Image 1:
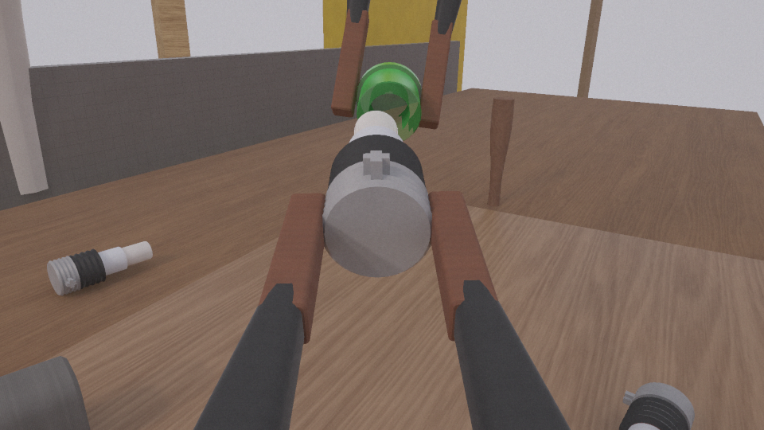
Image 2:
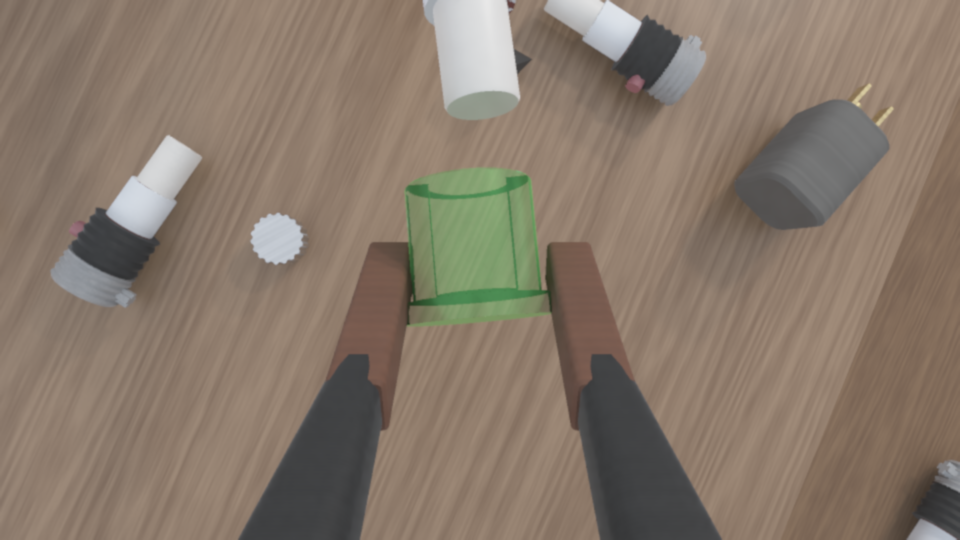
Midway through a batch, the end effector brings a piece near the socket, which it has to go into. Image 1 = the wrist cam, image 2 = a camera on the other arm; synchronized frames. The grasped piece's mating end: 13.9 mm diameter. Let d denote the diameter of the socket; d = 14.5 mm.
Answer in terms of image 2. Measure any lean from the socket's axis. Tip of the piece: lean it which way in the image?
Left
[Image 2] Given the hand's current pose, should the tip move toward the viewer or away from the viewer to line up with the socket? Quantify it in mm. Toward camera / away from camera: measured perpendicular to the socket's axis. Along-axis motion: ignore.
Toward, 1.5 mm
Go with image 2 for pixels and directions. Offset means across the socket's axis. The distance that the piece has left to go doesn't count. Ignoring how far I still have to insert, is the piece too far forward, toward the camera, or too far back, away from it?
It's too far back.
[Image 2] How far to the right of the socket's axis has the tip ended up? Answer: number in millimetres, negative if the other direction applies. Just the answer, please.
3.9
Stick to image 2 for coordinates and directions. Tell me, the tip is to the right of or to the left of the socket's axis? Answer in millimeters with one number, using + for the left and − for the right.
-3.9
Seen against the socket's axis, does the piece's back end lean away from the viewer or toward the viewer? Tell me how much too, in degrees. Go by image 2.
Away, 1°
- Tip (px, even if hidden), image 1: [375, 130]
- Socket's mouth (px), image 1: [389, 114]
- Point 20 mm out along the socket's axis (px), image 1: [388, 133]
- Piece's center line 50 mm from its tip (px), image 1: [377, 204]
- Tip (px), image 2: [482, 106]
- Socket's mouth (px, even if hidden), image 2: [467, 184]
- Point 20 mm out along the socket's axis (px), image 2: [458, 77]
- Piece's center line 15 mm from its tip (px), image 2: [472, 29]
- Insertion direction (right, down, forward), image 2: [0.09, 0.99, -0.11]
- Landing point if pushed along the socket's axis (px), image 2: [489, 184]
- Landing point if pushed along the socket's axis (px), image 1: [377, 116]
